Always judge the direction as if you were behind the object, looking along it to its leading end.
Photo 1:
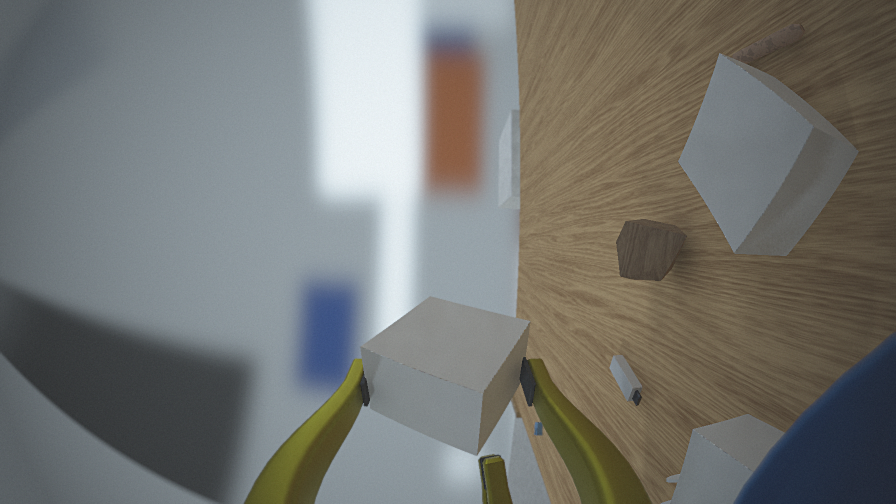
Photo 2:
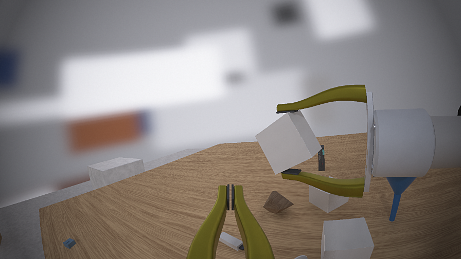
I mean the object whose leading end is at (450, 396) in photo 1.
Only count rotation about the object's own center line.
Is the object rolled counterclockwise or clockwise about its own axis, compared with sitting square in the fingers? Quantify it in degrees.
Clockwise, 29°
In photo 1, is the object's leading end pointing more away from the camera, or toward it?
Away
